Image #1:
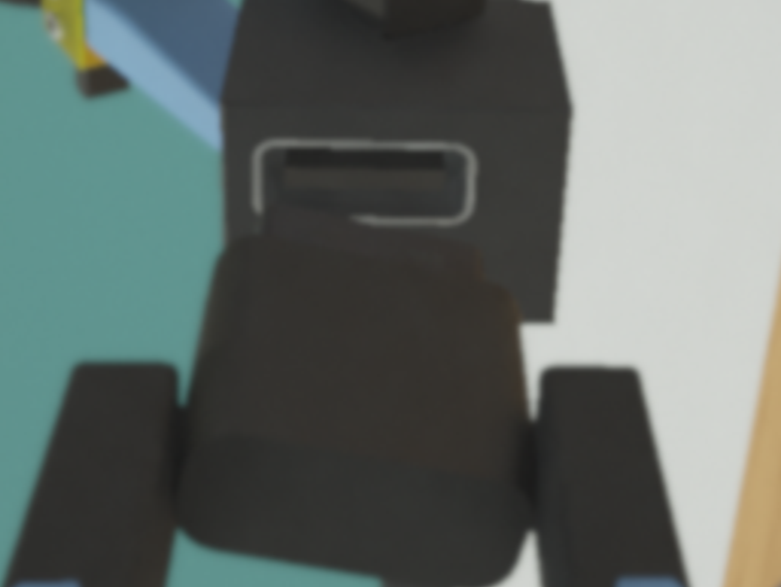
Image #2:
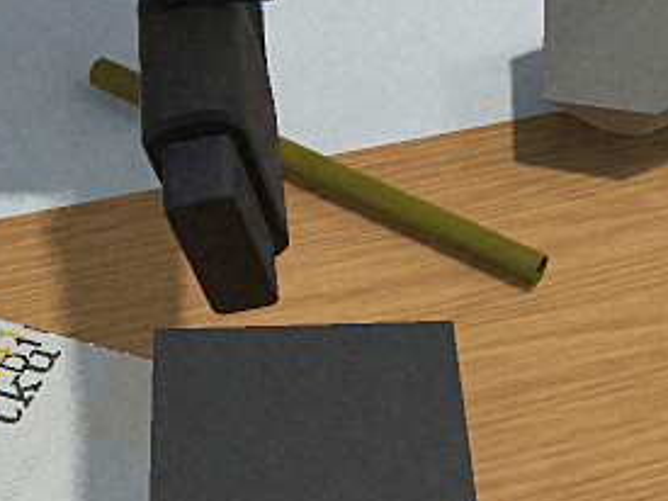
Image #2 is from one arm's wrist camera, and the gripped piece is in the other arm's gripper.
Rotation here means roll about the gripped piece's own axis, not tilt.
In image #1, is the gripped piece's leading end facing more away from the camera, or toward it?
Away
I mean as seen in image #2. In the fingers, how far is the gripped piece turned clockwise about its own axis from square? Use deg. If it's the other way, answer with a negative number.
-13
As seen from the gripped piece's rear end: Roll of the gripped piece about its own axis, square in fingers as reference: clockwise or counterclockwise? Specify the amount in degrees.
13 deg clockwise
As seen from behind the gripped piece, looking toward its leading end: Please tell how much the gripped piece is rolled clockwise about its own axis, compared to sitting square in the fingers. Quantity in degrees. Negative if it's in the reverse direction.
13
